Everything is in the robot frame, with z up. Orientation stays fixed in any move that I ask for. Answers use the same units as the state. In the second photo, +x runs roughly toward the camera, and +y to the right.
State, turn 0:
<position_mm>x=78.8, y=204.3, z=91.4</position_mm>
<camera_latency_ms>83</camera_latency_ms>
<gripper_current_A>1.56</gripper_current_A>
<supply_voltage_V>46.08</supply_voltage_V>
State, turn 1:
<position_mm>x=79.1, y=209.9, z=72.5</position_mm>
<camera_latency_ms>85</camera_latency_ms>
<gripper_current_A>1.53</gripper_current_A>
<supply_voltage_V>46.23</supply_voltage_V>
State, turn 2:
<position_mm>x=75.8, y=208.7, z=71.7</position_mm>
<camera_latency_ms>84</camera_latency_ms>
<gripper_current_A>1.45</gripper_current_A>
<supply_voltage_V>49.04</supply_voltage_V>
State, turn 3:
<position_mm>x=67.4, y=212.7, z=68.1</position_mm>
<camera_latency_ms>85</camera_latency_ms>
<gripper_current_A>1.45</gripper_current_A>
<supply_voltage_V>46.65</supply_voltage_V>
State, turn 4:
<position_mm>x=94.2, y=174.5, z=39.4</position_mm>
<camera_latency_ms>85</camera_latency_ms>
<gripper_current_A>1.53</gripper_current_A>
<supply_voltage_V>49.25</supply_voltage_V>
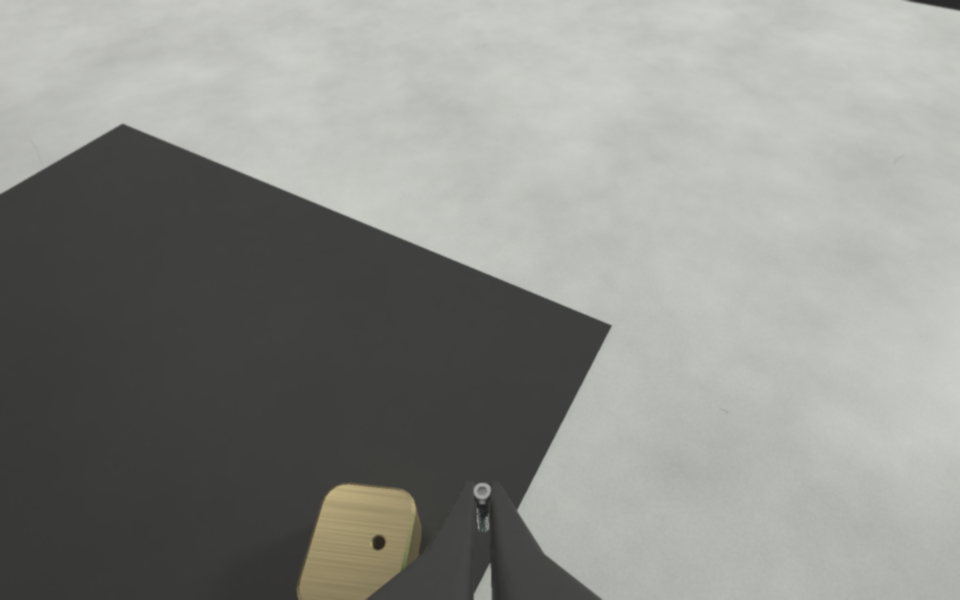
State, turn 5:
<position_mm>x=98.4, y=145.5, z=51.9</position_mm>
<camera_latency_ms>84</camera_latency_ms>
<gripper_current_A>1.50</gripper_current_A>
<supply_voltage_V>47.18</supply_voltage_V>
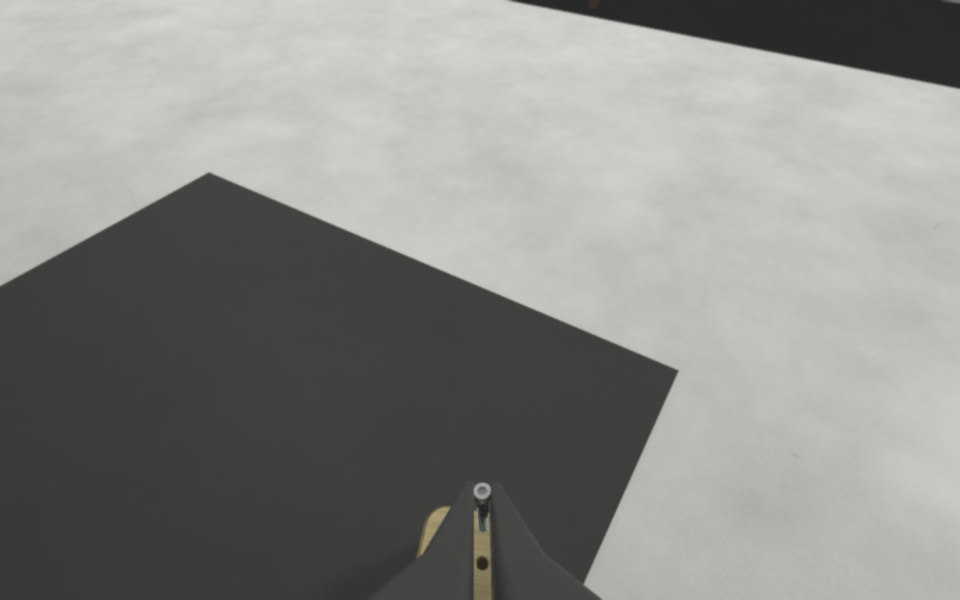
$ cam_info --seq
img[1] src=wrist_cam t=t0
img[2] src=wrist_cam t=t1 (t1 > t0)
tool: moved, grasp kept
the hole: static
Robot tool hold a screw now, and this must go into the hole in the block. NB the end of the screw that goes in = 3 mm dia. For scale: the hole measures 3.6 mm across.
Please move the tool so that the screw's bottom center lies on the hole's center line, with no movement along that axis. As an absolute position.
x=101.4, y=145.8, z=51.9

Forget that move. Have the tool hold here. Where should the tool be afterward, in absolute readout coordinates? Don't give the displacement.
x=98.4, y=145.5, z=51.9
